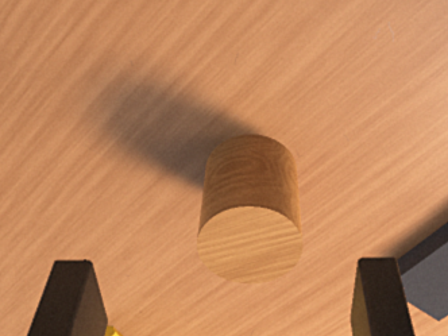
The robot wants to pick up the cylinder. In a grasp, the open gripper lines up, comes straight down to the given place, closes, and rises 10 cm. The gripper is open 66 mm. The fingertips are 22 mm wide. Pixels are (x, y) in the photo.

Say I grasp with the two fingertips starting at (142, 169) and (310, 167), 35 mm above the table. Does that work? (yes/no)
no
